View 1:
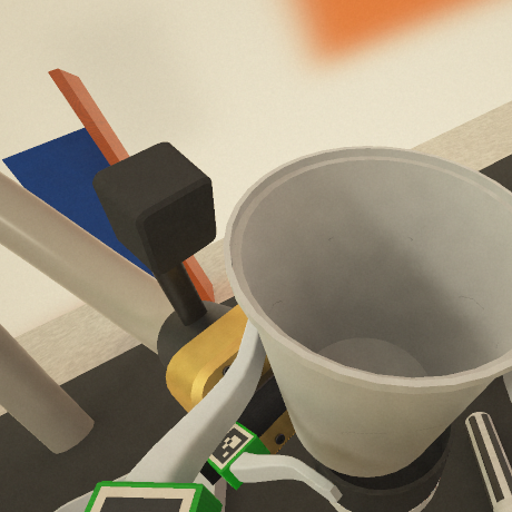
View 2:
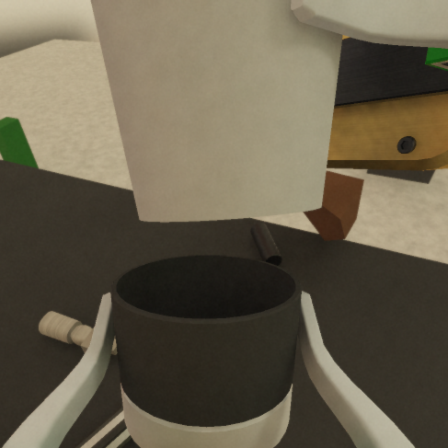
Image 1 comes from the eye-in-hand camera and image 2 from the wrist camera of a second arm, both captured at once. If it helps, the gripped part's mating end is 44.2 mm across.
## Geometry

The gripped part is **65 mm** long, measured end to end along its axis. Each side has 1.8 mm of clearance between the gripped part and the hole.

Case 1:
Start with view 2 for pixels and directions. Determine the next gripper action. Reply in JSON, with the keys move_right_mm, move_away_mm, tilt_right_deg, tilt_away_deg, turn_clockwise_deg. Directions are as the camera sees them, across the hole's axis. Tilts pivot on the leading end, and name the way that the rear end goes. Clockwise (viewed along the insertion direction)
{"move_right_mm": -5.8, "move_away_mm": 1.0, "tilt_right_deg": 4, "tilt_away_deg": -5, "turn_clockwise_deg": 0}
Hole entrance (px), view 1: (380, 413)
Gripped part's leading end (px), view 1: (365, 398)
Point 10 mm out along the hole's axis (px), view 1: (380, 399)
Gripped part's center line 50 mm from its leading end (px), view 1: (388, 288)
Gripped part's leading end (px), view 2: (228, 211)
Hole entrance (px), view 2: (205, 279)
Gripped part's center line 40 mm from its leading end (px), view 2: (218, 28)
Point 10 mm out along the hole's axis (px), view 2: (205, 243)
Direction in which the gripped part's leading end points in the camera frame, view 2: [0.07, 0.96, 0.25]
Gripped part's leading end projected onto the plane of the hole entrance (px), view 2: (226, 281)
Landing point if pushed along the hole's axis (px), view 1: (366, 424)

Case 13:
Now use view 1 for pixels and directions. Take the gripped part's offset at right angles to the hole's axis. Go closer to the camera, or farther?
Farther.

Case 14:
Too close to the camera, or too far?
Too close.
